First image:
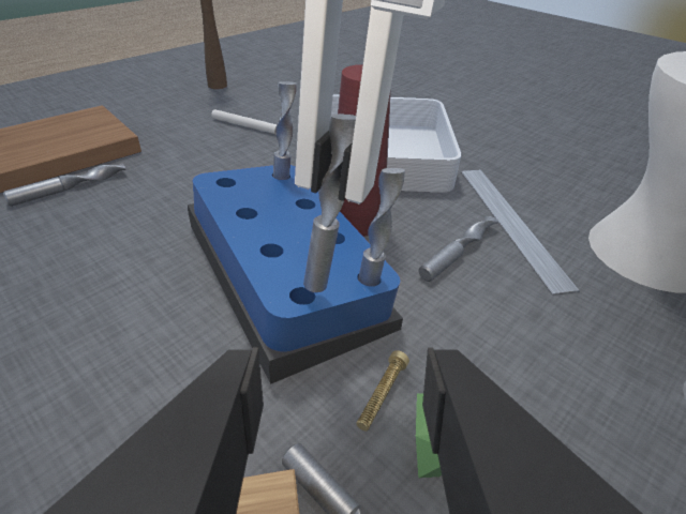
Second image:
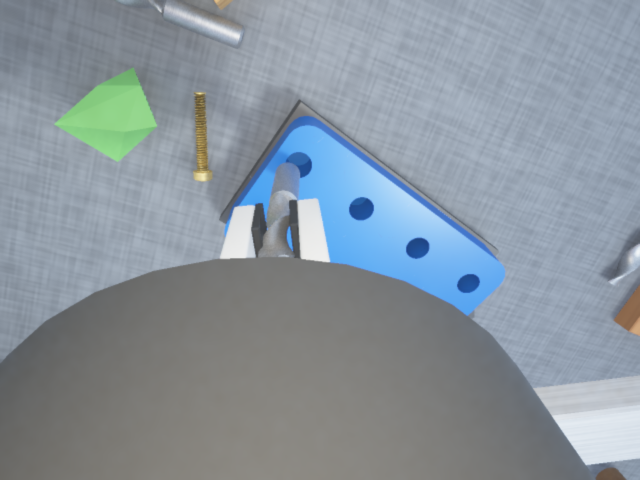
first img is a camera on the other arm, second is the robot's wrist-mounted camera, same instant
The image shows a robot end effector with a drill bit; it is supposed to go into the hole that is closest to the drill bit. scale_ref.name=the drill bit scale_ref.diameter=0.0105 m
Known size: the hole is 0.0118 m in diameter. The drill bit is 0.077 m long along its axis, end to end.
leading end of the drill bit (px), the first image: (314, 286)
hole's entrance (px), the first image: (302, 295)
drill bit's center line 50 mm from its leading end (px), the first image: (333, 186)
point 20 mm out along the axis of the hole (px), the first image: (306, 260)
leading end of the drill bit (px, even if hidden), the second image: (287, 173)
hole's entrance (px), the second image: (298, 165)
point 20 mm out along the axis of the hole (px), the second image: (299, 179)
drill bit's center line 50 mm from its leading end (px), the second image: (280, 223)
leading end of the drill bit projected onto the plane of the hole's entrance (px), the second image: (288, 168)
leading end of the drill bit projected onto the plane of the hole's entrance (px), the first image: (313, 297)
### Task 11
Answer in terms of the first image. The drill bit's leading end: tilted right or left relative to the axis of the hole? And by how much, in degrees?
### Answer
left, 2°
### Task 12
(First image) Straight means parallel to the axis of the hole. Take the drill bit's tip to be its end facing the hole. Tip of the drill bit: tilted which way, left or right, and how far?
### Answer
2° to the left
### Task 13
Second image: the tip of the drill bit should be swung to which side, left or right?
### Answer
left
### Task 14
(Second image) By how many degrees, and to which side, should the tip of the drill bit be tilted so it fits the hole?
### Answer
2° to the left
